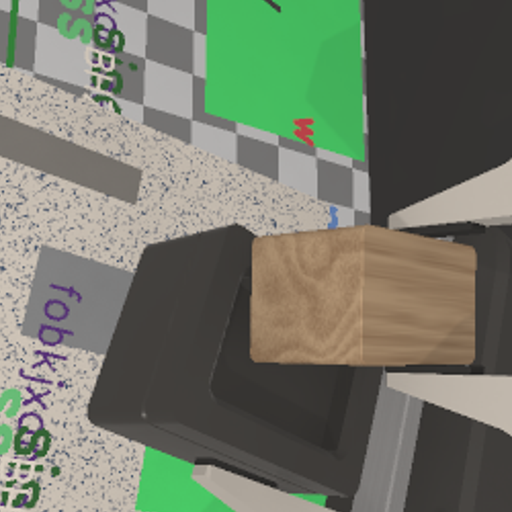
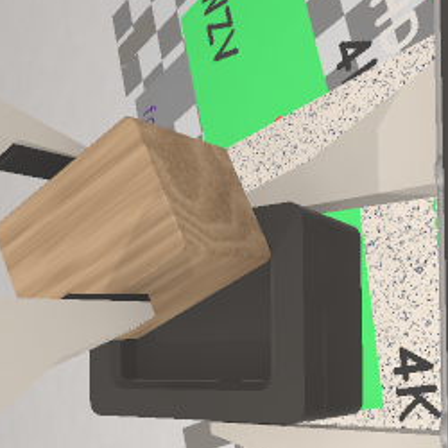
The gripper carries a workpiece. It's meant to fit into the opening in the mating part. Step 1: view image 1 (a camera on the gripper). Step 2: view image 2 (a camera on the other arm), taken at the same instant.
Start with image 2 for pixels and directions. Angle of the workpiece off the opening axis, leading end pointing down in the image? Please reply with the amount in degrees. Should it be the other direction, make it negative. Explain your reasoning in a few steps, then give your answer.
Leading end at (177, 247)
20 mm back along its center line: (98, 239)
If it were straight, that would be at (95, 229)
The difference has a component of 9.1 px down in the image
At about 6.67 px/mm, that's 9.1 / 6.67 = 1.4 mm
Its tail end leans asin(1.4 / 20) = 4° that way, so its leading end points up in the image
Answer: -4
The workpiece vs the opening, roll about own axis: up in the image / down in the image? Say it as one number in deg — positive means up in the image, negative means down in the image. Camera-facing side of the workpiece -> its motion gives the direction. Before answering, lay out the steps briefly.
Across its leading end, its midline runs from (155, 194) to (199, 302)
Matched to the opening, that would run from (173, 186) to (180, 308)
So it's rolled about 23° up in the image
Answer: 23
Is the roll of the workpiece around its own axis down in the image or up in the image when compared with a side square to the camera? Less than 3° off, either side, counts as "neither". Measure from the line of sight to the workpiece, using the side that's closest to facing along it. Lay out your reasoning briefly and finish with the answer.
Across its leading end, its midline runs from (155, 194) to (199, 302)
Square to the camera, that would run from (182, 185) to (171, 307)
So it's rolled about 33° up in the image
Answer: up
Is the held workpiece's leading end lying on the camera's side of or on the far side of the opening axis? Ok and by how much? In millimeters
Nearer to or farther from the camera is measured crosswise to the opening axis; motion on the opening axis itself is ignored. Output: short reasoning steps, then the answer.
Image 2: leading end at (177, 247), opening at (185, 318)
Image 1: leading end at (316, 303), opening at (298, 368)
Let g be the gap along the axis, d the offset away from image 2's camera, and s the offset downward in image 2
s ≈ -12.0 mm
In image 2 it looks 2.4 mm out along the axis: 0.61 g + 0.79 d + 0.06 s = 2.4
In image 1 it looks 4.1 mm out along the axis: 0.72 g - 0.56 d - 0.41 s = 4.1
Solving: g = 1.2 mm, d = 3.0 mm
Answer: 3.0 mm to the far side
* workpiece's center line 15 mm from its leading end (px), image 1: (380, 301)
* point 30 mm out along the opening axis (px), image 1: (437, 357)
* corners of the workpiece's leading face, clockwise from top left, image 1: (251, 235), (372, 255), (371, 361), (249, 362)
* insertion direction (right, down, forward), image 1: [-0.79, 0.09, 0.60]
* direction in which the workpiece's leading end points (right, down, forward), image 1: [-0.79, 0.01, 0.61]
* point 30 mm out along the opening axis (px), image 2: (54, 307)
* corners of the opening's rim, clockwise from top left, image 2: (115, 264), (265, 246), (267, 381), (115, 380)
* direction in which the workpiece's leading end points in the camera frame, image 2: [0.55, -0.05, 0.84]
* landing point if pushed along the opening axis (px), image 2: (181, 248)
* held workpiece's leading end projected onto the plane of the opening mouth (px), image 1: (311, 304)
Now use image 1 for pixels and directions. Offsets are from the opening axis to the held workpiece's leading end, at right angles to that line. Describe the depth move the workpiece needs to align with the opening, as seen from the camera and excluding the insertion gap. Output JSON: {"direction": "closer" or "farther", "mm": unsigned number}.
{"direction": "closer", "mm": 5.2}
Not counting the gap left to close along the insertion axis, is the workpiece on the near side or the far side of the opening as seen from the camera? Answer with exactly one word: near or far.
far
